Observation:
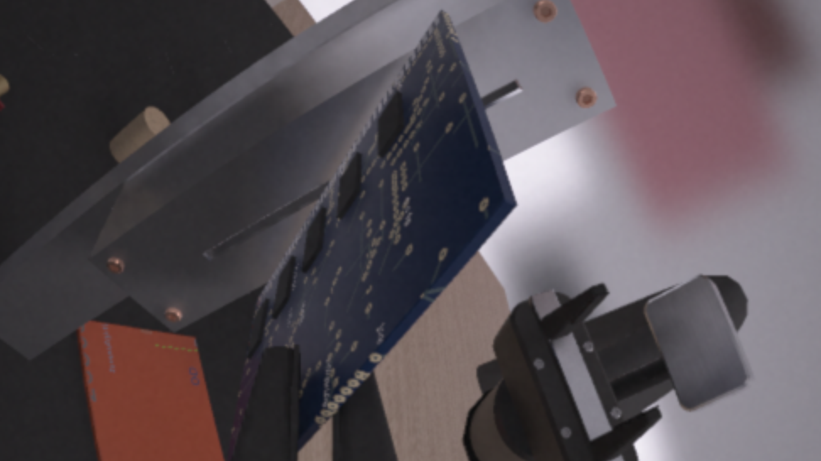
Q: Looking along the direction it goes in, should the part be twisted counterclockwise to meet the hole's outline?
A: No.
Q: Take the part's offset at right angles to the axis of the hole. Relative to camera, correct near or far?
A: Far
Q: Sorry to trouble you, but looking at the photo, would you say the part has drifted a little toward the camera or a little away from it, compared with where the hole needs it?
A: toward
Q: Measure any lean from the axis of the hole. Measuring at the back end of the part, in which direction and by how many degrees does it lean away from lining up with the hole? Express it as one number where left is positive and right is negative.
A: +2°
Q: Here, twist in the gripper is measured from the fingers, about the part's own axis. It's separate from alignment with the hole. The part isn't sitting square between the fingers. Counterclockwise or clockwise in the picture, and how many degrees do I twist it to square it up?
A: Counterclockwise, 25°
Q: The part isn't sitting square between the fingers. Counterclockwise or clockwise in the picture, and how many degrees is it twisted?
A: Clockwise, 25°
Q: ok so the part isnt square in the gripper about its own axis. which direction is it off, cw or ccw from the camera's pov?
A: cw
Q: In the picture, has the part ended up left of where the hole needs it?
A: Yes
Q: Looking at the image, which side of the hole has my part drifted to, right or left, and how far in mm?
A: Left, 2.2 mm
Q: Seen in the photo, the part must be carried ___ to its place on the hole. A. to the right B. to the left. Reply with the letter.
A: A
